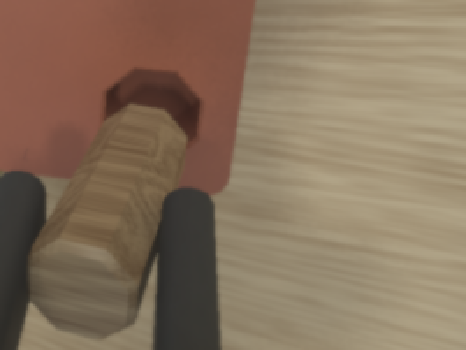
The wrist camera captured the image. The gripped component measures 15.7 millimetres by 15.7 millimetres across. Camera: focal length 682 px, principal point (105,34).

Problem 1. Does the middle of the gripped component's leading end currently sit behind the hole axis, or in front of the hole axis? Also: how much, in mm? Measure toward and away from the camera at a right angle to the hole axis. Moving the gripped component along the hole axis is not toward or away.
Behind, 3.2 mm
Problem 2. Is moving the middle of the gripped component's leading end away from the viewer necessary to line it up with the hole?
No
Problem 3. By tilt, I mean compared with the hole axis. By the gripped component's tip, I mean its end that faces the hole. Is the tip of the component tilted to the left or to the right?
The tip is tilted to the right.
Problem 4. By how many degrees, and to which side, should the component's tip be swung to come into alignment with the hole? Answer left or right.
9 degrees, left
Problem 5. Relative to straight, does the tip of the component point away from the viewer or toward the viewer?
toward
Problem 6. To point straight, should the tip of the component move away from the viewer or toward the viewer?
away
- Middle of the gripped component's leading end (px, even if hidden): (145,141)
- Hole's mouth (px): (151,116)
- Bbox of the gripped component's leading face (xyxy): [109, 107, 182, 173]
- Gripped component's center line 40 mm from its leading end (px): (80,289)
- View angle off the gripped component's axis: 33°
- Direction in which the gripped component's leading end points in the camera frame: [0.27, -0.36, 0.89]
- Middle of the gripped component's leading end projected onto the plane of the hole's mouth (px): (146,130)
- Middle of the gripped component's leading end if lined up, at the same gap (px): (149,126)
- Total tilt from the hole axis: 9°
